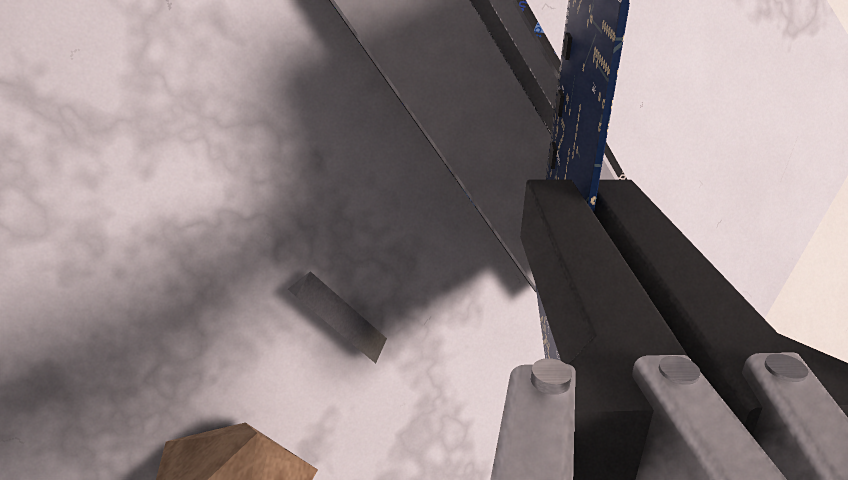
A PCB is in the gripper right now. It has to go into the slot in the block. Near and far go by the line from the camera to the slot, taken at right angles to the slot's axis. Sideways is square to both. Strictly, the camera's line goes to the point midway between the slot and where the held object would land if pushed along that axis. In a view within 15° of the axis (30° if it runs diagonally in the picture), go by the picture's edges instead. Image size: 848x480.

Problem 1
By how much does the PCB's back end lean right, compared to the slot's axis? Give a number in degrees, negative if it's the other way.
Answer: -4.1

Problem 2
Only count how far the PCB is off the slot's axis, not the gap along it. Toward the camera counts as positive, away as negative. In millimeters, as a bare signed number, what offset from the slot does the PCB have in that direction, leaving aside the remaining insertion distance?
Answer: -2.7

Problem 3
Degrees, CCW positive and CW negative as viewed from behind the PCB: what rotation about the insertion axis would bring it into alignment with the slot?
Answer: 35.5°

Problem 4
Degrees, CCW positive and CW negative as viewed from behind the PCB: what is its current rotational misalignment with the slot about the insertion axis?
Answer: -35.5°
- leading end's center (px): [554, 126]
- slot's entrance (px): [550, 118]

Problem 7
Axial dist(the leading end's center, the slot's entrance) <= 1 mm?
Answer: yes
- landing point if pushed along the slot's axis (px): [554, 126]
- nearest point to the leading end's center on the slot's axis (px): [550, 118]
